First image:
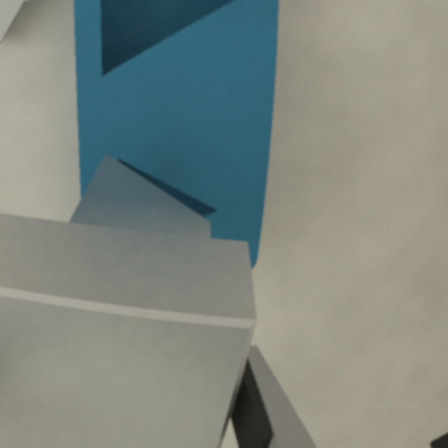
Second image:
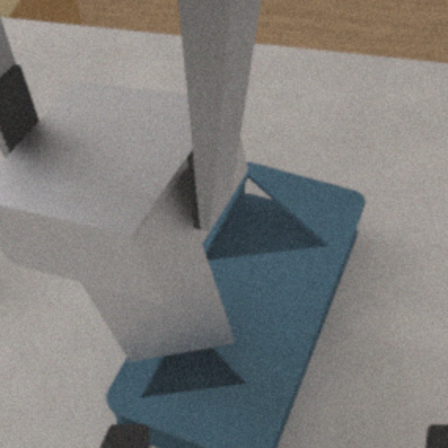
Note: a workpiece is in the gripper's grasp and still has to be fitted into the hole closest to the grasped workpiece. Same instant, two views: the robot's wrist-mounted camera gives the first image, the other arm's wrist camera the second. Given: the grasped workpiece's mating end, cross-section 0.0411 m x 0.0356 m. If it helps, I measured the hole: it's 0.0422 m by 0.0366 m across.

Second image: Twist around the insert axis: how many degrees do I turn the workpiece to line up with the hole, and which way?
3°, counterclockwise

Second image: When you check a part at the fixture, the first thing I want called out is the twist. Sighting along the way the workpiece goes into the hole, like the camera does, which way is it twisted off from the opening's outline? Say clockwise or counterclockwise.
clockwise

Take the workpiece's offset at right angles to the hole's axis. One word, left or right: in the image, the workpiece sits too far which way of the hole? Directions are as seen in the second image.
left

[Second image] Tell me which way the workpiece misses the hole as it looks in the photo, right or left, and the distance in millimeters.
Left, 1.3 millimeters

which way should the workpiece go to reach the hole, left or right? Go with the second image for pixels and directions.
right

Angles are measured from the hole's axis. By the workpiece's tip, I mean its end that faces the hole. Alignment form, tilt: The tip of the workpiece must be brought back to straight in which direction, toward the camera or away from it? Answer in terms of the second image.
The tip must be brought back 5° away from the camera.

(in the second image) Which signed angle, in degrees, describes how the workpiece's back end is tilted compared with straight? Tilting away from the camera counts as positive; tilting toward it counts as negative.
+5°

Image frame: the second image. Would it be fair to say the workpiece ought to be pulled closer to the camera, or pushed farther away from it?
pulled

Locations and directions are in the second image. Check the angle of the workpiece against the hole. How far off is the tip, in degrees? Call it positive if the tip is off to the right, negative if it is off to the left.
+10°

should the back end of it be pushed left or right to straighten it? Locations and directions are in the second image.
right
